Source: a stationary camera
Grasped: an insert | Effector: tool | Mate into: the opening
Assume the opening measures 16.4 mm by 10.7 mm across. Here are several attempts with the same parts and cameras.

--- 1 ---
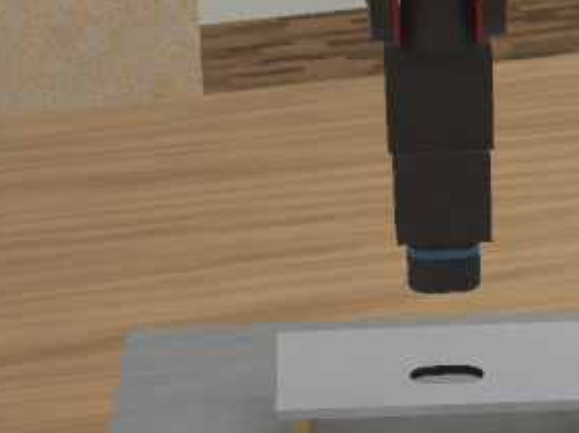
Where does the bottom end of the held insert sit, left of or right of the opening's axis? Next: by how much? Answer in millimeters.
0.0 mm

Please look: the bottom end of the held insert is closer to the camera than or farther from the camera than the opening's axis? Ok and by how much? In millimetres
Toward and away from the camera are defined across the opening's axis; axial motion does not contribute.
0.0 mm

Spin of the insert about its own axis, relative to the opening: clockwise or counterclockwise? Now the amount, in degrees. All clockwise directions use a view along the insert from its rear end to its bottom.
0°

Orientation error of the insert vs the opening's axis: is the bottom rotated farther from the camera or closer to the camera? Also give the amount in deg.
0°
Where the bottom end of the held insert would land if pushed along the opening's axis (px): [446, 374]

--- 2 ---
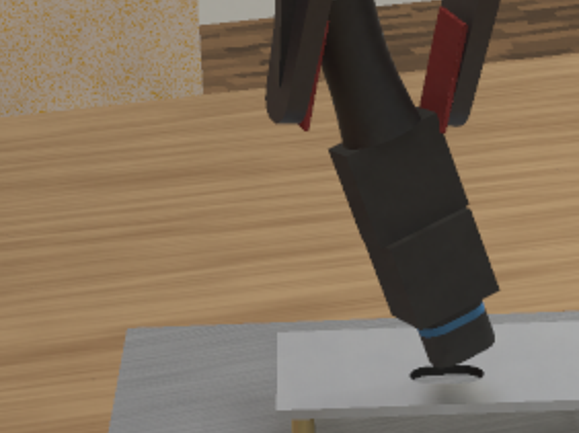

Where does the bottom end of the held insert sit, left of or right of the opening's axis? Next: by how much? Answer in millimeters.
3.8 mm right

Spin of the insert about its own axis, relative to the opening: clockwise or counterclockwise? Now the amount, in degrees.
23° counterclockwise
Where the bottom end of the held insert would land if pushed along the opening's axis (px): [464, 373]

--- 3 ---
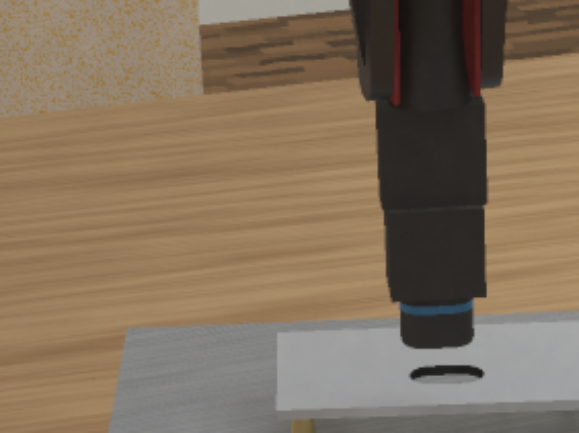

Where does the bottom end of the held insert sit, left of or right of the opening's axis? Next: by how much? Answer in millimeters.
1.8 mm left

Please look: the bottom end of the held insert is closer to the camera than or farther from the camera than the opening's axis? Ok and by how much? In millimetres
5.9 mm closer

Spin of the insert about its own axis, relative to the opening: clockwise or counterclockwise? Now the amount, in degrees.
2° counterclockwise

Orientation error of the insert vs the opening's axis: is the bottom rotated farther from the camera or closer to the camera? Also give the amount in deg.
0°
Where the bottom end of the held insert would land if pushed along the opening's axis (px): [438, 384]

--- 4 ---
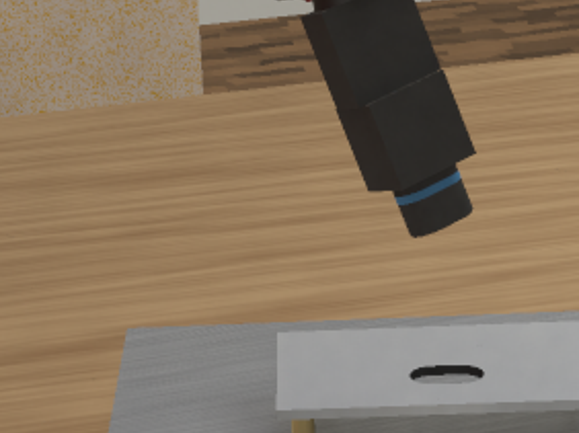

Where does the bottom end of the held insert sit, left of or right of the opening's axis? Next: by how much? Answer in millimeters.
0.0 mm

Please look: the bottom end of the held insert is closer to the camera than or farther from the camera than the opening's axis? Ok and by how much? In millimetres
8.7 mm farther

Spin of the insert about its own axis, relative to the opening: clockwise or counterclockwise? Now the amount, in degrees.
30° counterclockwise

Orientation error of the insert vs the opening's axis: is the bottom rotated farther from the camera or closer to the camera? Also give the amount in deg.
7° closer
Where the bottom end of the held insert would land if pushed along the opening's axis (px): [446, 359]
